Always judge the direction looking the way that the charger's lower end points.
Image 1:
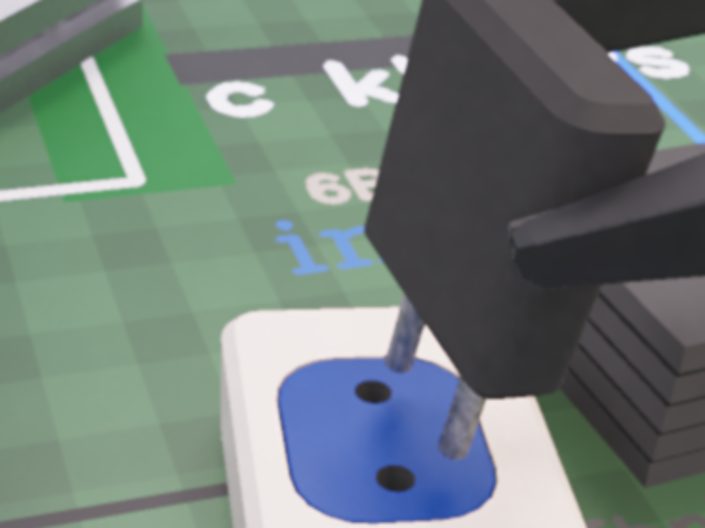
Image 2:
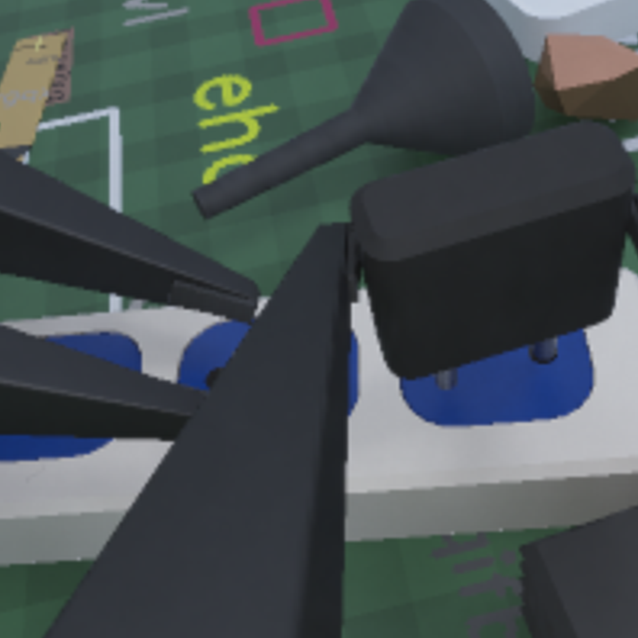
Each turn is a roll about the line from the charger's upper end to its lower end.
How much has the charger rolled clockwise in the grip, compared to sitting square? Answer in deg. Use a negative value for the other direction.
-13
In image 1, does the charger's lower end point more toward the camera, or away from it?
Away
